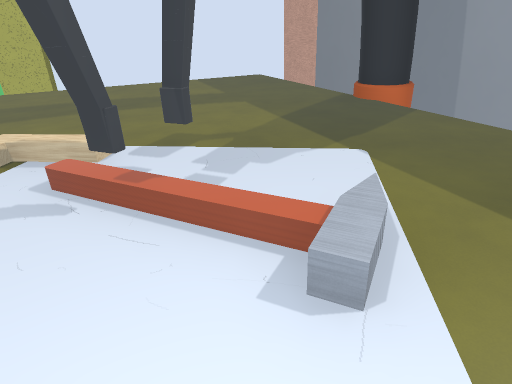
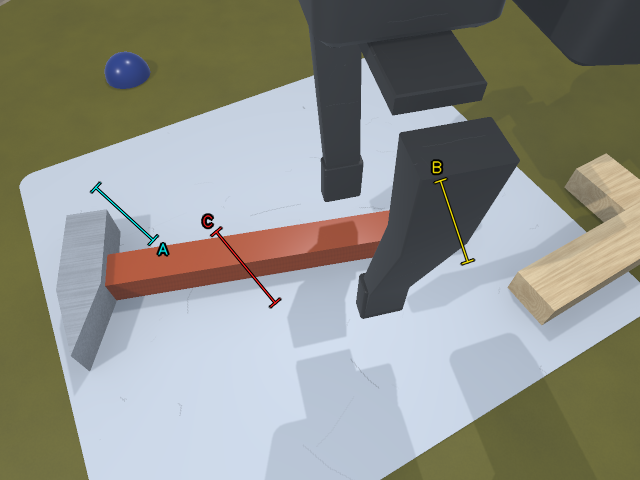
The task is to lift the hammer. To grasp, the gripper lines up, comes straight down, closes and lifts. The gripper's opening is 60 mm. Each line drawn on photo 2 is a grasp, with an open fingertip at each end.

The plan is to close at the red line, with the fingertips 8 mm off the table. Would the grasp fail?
No
